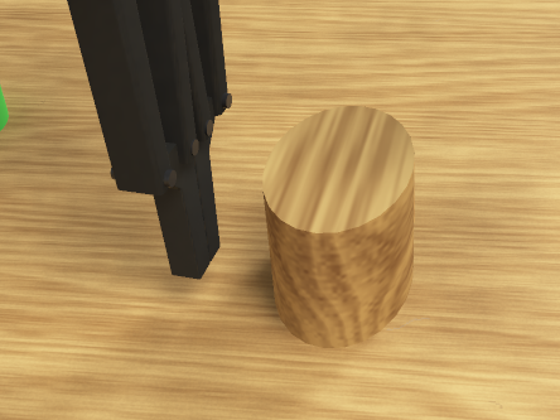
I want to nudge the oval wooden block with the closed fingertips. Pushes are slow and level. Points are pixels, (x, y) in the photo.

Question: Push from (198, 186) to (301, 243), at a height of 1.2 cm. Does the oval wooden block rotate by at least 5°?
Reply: Yes.

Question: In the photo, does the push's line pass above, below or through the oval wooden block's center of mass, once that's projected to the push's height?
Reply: Below it

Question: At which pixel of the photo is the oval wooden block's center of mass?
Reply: (342, 221)

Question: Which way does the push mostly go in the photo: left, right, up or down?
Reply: right
